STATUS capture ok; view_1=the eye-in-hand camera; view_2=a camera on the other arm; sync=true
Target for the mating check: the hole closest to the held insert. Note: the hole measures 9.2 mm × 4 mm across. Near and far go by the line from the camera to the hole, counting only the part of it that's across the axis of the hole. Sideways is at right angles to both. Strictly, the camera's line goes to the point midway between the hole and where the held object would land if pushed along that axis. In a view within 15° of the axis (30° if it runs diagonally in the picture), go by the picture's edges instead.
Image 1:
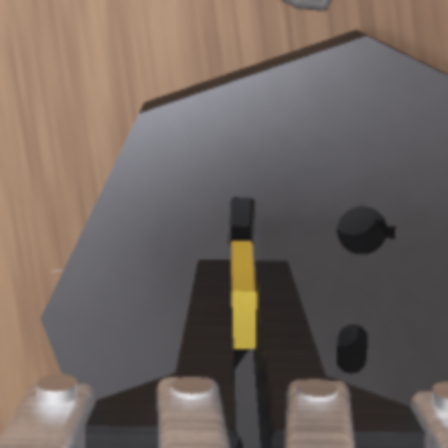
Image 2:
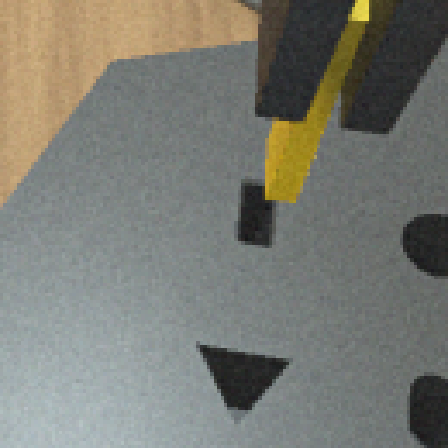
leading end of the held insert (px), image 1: (241, 265)
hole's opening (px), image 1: (241, 222)
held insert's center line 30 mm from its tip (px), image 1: (243, 317)
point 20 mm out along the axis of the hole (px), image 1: (243, 253)
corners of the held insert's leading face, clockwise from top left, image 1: (231, 241), (251, 241), (251, 289), (230, 289)
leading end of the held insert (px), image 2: (281, 171)
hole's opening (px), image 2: (257, 212)
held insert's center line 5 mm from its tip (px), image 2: (291, 145)
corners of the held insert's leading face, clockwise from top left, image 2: (266, 140), (297, 144), (296, 203), (265, 199)
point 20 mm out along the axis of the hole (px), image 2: (295, 117)
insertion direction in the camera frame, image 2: [-0.07, 0.49, 0.87]
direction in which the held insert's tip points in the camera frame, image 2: [-0.06, 0.53, 0.84]
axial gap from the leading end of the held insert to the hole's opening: 14.6 mm
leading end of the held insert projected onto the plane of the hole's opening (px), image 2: (254, 238)
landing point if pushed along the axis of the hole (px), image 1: (240, 242)
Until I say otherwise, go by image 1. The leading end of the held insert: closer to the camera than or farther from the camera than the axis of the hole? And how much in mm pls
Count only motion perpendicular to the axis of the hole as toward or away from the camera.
farther, 4.0 mm
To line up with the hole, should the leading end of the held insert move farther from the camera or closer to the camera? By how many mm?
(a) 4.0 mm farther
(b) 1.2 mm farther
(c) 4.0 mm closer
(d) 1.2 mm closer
c
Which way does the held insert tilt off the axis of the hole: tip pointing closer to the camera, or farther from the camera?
farther
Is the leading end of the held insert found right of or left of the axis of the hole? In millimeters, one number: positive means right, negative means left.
-0.6
